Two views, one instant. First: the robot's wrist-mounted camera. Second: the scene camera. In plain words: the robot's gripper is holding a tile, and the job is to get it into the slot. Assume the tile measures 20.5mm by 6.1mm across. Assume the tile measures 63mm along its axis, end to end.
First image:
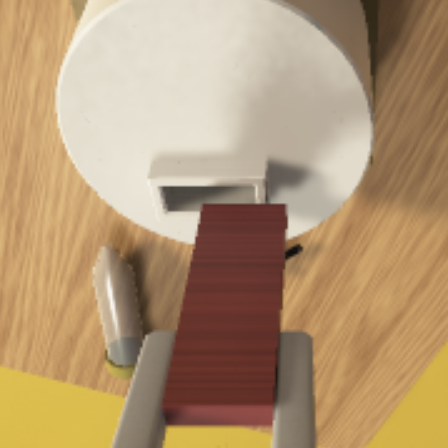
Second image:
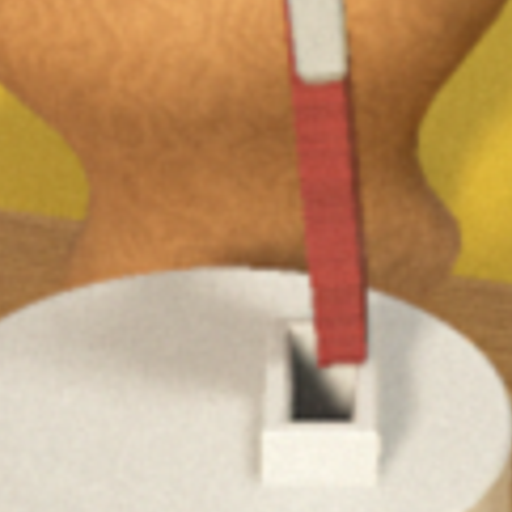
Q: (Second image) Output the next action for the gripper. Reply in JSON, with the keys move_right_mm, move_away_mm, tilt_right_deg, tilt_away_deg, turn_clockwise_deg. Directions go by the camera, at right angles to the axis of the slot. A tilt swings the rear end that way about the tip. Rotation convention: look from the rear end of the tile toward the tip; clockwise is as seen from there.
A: {"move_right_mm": -2.6, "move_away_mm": -8.6, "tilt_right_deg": 5, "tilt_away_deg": 0, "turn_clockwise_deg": -1}
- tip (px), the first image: (245, 213)
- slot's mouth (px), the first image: (210, 200)
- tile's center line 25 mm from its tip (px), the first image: (236, 280)
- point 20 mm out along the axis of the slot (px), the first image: (201, 258)
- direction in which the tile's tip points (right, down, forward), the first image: [0.00, -0.69, 0.72]
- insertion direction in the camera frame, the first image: [-0.01, -0.76, 0.65]
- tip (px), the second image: (344, 325)
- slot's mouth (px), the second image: (322, 372)
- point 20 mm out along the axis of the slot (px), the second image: (324, 230)
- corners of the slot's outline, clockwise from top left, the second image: (292, 326), (355, 327), (354, 420), (287, 419)
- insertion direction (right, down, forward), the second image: [-0.05, 0.91, 0.42]
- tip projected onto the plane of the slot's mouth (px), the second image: (343, 337)
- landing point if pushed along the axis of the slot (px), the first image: (246, 208)
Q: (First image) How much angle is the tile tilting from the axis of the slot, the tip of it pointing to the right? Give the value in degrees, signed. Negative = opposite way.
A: 1
